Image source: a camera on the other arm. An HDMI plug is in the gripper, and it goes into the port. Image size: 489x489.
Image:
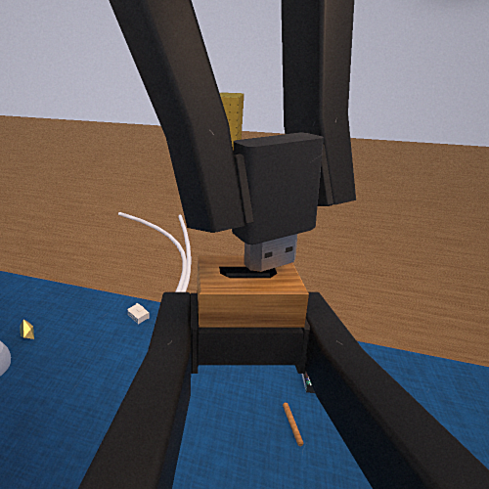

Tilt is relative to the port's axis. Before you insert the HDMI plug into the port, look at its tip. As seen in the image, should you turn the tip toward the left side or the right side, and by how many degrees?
The left side, 2 degrees

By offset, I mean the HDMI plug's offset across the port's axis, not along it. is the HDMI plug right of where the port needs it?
yes

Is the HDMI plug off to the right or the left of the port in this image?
The right

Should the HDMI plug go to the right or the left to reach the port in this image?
The left

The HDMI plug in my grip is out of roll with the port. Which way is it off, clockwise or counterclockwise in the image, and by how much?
Counterclockwise, by 23°.
